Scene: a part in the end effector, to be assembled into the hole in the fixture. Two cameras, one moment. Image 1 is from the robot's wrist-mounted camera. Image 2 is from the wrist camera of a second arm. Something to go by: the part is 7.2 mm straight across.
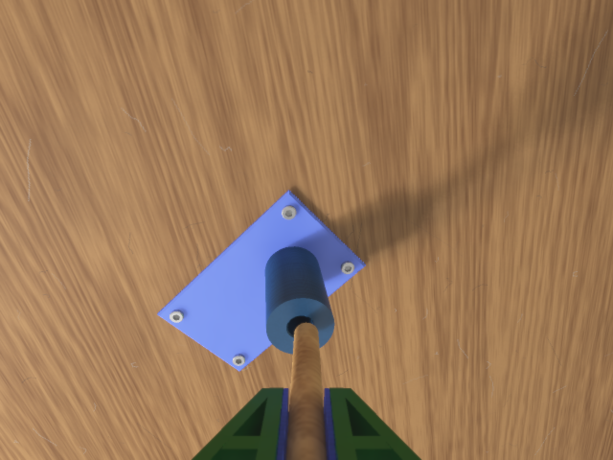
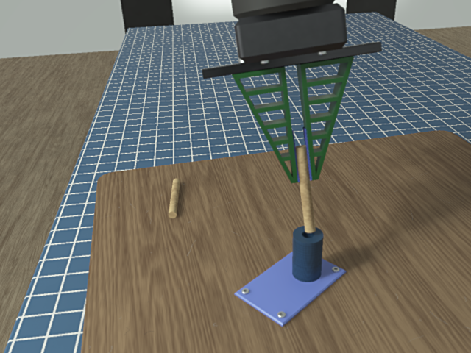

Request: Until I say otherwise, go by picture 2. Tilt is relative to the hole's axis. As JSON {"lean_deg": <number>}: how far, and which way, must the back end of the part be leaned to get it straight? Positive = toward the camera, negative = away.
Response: {"lean_deg": 12}
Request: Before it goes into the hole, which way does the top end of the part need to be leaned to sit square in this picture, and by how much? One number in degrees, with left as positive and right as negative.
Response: -8°
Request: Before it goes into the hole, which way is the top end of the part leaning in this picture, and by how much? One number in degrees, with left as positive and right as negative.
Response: 8°
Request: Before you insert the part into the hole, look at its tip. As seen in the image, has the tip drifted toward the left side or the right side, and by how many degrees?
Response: The right side, 8 degrees
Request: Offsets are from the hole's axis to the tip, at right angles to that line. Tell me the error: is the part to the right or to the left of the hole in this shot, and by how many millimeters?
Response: To the right, 1.5 millimeters
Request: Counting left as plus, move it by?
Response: 1.5 mm
